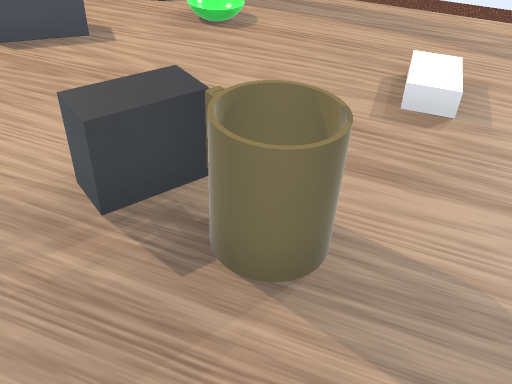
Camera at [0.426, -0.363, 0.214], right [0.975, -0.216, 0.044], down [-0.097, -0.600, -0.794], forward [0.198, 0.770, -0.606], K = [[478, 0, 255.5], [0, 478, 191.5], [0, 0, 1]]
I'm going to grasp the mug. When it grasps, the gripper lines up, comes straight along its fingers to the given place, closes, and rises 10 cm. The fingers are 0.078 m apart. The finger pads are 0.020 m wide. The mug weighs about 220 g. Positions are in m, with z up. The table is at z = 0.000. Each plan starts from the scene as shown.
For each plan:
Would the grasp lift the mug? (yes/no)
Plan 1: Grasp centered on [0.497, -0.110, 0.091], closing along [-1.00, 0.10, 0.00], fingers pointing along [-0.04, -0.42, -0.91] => no
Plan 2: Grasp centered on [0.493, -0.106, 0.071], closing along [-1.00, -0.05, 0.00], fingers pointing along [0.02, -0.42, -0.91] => yes
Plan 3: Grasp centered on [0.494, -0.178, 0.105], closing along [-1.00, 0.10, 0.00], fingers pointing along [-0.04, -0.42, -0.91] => no
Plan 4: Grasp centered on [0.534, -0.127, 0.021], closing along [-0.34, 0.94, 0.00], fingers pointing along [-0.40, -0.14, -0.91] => no
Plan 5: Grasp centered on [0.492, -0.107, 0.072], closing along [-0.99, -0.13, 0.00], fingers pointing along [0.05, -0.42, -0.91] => yes
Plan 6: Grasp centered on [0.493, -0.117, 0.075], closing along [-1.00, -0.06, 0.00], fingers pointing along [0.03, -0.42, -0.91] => yes
